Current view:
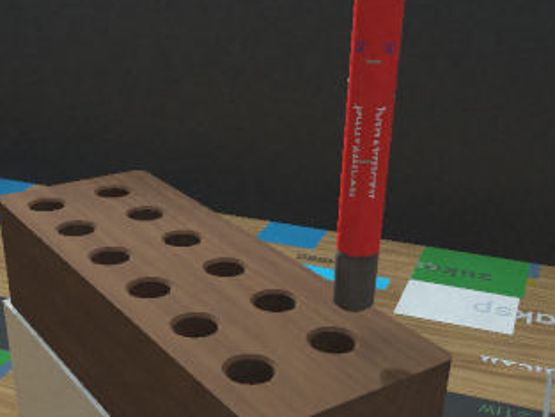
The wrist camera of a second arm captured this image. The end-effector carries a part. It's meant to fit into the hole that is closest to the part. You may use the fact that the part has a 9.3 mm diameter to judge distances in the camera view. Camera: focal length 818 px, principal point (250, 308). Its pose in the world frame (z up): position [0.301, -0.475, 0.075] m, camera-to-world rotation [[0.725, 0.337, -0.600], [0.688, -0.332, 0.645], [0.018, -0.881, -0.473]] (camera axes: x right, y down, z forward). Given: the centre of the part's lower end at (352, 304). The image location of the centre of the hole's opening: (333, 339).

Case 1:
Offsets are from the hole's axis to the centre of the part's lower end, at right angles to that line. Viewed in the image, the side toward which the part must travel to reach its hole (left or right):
Left
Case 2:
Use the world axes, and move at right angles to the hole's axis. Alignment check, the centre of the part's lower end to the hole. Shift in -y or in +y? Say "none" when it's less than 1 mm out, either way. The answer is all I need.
-y
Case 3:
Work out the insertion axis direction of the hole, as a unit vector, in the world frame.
[0.00, 0.00, -1.00]
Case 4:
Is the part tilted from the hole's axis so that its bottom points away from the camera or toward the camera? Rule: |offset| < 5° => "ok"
ok
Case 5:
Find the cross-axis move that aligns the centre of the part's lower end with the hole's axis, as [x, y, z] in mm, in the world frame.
[-2.3, -3.3, 0.0]
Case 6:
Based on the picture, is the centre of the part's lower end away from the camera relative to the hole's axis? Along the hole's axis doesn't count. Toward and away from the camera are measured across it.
Yes
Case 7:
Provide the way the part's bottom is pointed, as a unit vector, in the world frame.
[0.00, 0.00, -1.00]
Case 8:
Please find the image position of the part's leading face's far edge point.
(353, 296)
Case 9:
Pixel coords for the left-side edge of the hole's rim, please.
(310, 337)
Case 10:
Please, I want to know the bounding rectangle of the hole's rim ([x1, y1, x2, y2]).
[309, 328, 356, 351]
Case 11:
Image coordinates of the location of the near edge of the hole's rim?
(331, 351)
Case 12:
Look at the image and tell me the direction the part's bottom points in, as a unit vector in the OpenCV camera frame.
[-0.02, 0.88, 0.47]
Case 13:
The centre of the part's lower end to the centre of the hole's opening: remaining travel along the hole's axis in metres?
0.0088 m
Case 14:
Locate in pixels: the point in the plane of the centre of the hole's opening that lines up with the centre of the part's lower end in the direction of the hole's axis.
(349, 338)
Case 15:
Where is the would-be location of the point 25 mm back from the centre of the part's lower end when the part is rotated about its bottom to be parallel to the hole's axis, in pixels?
(362, 198)
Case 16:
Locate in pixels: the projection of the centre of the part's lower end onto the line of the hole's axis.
(335, 305)
